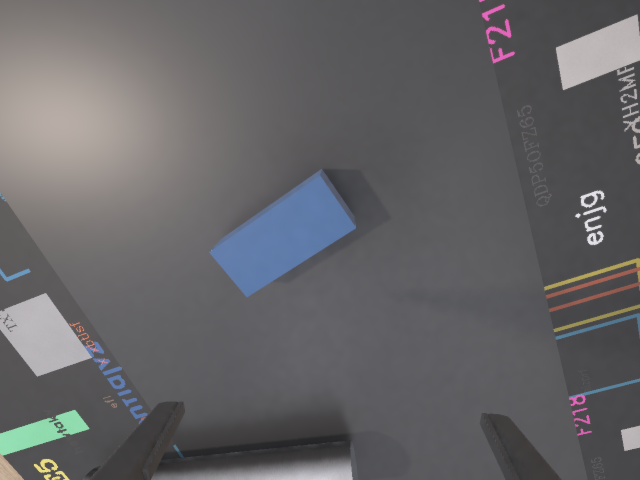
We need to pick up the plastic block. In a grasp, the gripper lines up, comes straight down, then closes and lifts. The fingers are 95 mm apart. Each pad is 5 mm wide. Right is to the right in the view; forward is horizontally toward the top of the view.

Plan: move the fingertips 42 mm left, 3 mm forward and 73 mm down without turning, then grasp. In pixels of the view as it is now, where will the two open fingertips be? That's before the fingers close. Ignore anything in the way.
(161, 290) and (343, 295)

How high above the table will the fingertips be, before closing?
24 mm

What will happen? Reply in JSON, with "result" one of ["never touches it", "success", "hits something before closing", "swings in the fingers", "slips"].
{"result": "never touches it"}

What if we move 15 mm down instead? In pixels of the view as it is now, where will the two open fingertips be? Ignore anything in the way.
(201, 374) and (463, 383)

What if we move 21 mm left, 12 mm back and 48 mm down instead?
(185, 346) and (389, 353)

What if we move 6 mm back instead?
(187, 420) and (477, 432)
